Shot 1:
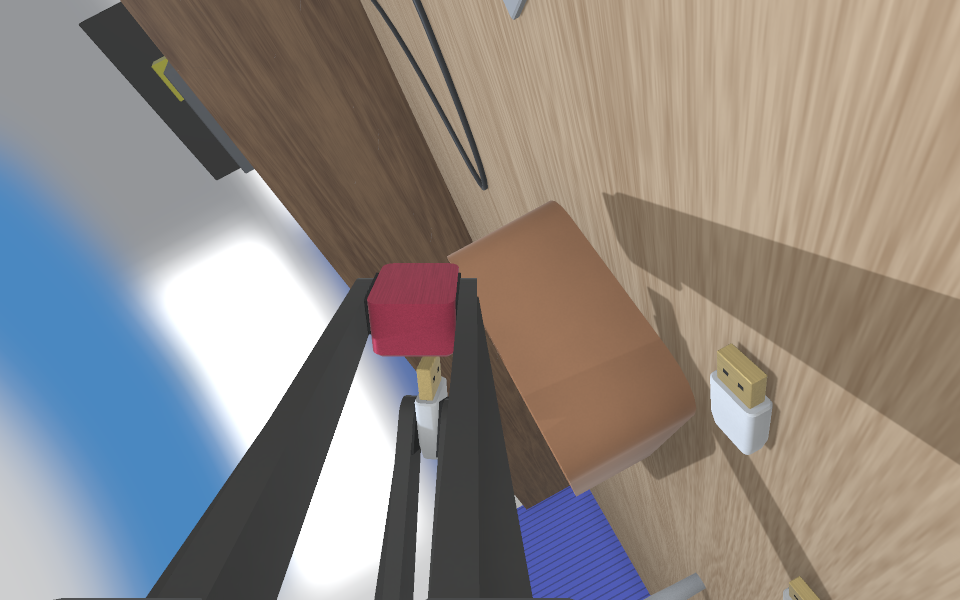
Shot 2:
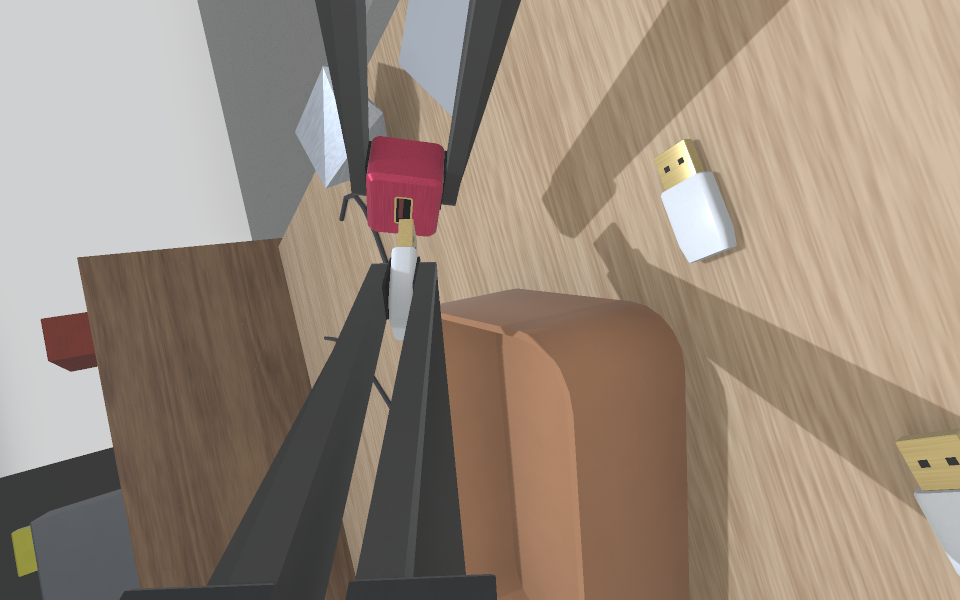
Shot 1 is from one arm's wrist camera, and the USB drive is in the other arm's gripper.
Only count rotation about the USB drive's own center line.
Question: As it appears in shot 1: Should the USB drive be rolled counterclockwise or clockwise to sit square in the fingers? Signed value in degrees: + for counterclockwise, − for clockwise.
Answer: 0
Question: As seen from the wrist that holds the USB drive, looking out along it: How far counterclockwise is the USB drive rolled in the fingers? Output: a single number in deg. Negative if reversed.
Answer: 0
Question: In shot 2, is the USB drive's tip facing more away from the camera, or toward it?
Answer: away
